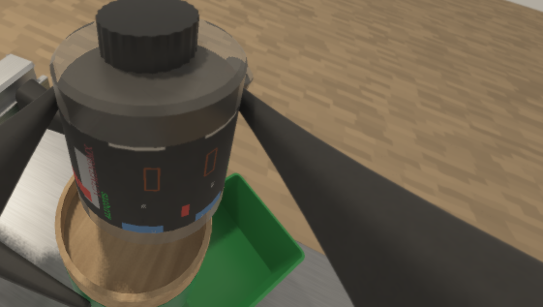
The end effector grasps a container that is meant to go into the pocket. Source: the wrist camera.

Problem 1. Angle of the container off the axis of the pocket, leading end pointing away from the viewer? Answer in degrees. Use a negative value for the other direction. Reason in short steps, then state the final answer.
If it were straight, the container would be seen about 33° from end-on
It's seen about 38° from end-on
Its tail end leans 38 - 33 = 5° away from the viewer, so its leading end points toward the viewer
So: -5

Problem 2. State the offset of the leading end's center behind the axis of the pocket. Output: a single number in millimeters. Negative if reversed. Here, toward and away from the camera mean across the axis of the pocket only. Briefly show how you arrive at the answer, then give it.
Leading end at (150, 173), pocket at (134, 207)
Gap along the axis ≈ 14.6 mm
Pushed straight in, it lands at (149, 190)
Its miss has a component of 17.0 px away from the viewer
Scale that way ≈ 2.04 px/mm
Offset = 17.0 / 2.04 = 8.3 mm
So: 8.3

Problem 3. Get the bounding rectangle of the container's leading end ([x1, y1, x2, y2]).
[82, 126, 217, 241]

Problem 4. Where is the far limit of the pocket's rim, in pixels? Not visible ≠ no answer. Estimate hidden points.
(136, 148)

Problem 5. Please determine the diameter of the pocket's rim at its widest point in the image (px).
147 px

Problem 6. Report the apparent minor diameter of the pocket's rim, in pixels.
143 px

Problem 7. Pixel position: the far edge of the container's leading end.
(150, 126)

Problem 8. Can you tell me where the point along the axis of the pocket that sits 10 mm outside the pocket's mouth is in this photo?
(133, 196)
